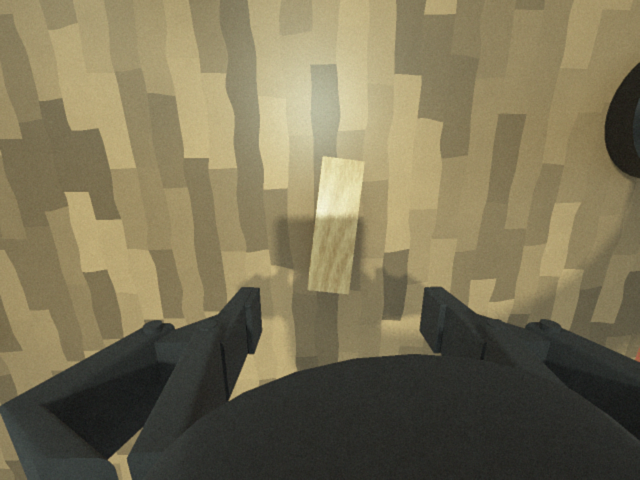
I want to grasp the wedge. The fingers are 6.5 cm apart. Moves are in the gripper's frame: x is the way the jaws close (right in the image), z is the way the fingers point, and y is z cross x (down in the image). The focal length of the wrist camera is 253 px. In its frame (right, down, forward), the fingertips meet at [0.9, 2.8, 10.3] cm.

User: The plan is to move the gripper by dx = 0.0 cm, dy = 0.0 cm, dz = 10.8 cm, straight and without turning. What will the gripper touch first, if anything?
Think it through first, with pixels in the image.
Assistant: Path of the gripper's tip: [341, 309] to [329, 240]
Height above the table: 10.0 cm to -0.8 cm
After 10.1 cm, a finger hits the table at [370, 254].
Answer: The table
